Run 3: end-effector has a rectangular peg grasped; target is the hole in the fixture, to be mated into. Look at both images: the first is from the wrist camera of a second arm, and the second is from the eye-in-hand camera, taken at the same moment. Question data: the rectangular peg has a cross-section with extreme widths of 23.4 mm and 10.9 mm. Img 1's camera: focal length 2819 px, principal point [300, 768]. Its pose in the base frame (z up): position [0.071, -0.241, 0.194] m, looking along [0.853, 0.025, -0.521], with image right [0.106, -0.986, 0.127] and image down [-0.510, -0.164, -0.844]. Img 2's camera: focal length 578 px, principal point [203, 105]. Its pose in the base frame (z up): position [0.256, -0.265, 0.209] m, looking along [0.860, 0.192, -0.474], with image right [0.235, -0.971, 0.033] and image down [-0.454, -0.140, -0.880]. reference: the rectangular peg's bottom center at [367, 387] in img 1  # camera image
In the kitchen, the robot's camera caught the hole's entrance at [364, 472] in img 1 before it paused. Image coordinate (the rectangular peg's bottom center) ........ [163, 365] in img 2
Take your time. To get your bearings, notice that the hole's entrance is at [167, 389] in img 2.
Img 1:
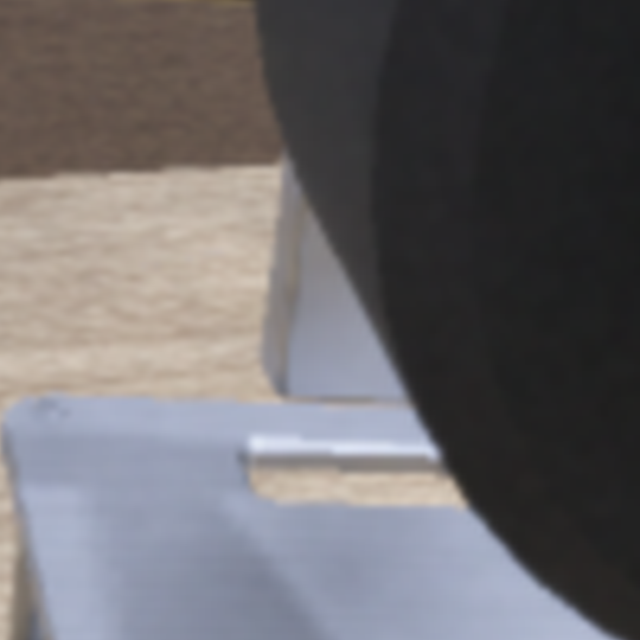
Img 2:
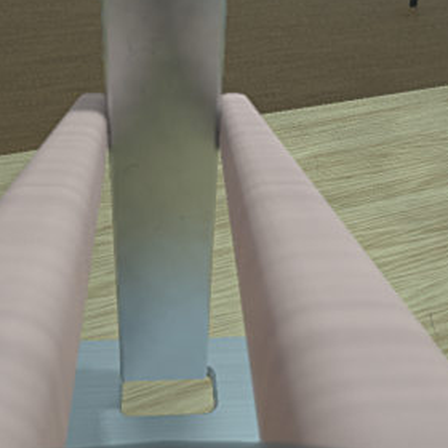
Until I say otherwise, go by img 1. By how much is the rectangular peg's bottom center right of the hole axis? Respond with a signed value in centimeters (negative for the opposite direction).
-0.11
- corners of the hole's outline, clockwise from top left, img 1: [239, 441], [462, 449], [491, 504], [260, 497]
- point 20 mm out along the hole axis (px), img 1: [390, 307]
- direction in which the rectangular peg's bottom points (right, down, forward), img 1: [-0.13, 0.84, 0.52]
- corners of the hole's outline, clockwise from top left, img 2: [123, 369], [211, 367], [215, 410], [120, 413]
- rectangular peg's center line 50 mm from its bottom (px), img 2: [163, 225]
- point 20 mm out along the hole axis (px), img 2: [168, 341]
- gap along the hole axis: 1.05 cm
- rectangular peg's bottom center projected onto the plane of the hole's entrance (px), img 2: [163, 389]
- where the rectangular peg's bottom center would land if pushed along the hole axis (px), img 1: [354, 472]
